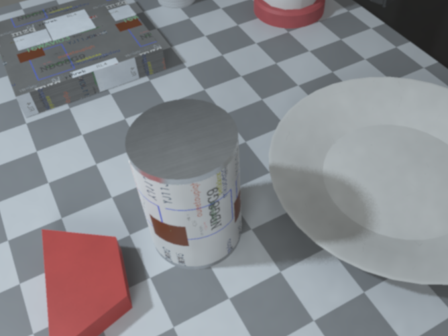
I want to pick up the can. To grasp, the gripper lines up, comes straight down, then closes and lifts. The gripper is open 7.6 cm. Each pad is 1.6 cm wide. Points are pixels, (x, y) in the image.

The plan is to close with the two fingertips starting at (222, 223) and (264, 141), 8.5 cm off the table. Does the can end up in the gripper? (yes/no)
no
